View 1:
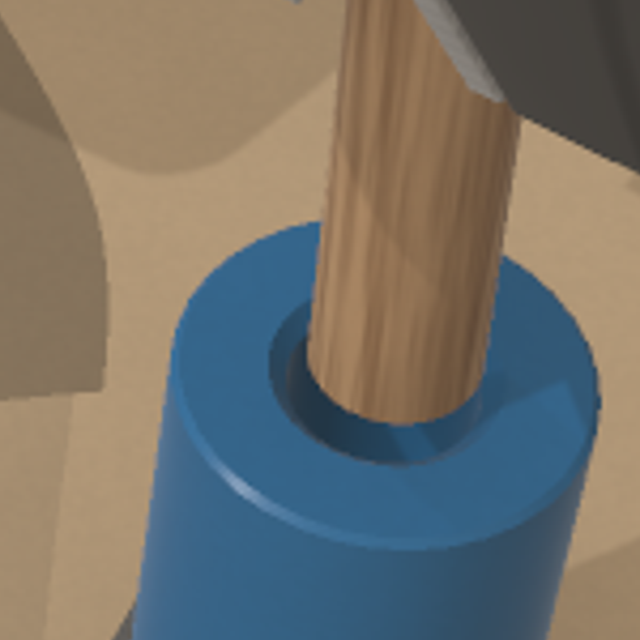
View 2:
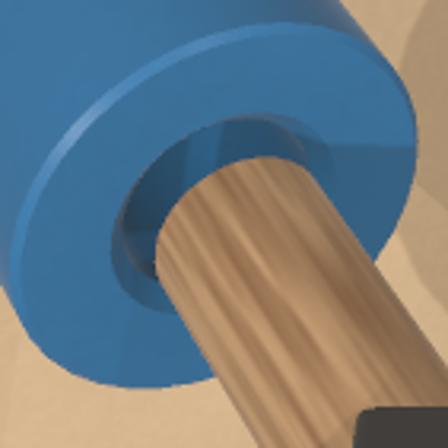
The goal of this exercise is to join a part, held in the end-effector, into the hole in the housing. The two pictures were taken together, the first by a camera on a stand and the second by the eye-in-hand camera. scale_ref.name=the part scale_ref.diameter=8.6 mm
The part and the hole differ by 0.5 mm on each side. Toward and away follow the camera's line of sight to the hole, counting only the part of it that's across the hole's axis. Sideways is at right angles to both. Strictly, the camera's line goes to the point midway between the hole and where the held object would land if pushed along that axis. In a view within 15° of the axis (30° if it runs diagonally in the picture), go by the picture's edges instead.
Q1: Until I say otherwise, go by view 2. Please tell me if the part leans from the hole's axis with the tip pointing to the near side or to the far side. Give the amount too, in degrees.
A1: Far side, 2°
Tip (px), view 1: [396, 355]
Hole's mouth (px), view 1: [386, 373]
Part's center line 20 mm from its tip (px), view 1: [433, 70]
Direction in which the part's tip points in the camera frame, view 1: [-0.03, 0.67, 0.75]
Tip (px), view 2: [240, 234]
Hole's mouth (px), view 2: [225, 215]
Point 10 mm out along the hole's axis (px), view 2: [314, 349]
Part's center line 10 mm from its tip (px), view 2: [327, 367]
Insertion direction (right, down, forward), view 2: [-0.50, -0.43, 0.75]
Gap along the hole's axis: 1 mm
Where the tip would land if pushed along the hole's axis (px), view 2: [229, 217]
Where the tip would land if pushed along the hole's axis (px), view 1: [392, 373]
